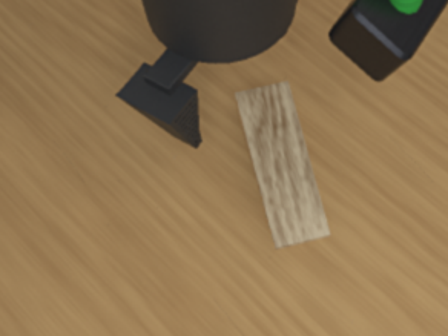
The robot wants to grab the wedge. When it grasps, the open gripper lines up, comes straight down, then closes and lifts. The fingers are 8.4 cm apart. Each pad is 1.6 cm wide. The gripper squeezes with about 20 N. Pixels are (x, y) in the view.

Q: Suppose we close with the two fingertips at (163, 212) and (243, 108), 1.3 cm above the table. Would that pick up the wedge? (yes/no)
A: no
